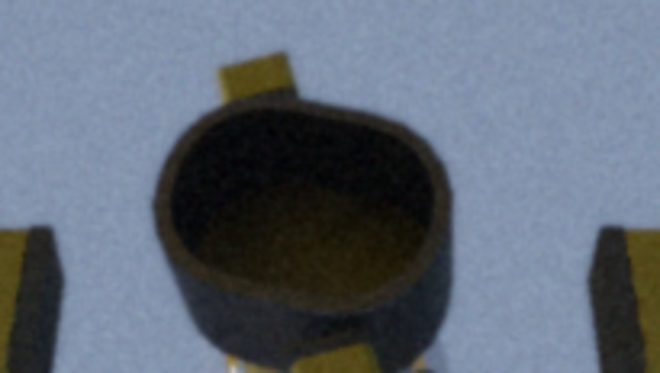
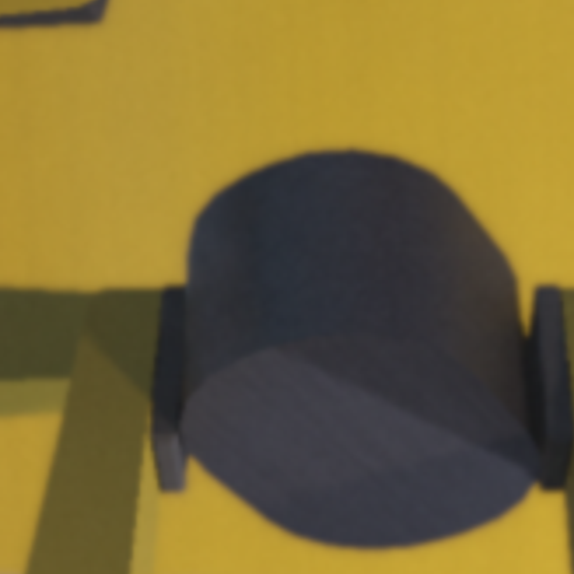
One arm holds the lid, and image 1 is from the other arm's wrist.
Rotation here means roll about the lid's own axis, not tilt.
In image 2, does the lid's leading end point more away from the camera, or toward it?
away

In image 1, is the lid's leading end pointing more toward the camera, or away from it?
toward

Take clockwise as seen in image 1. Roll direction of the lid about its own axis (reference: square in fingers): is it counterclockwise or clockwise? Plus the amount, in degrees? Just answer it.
30° clockwise

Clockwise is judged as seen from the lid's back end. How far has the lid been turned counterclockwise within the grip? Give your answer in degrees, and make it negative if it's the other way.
30
